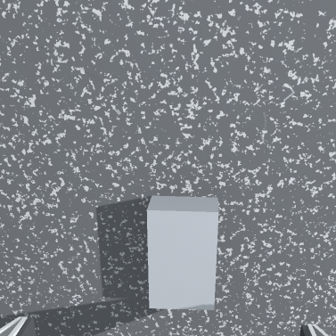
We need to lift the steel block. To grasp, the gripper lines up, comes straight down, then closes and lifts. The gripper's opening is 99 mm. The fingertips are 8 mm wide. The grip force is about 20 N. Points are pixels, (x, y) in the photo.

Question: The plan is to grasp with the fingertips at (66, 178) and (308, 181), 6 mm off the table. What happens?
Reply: The fingers miss it, and close on air.
